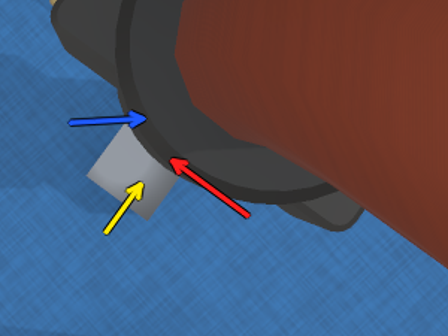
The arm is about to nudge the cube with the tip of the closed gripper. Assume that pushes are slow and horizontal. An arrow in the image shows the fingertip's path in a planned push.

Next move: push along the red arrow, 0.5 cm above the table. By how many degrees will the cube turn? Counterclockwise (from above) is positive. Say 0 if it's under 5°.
17
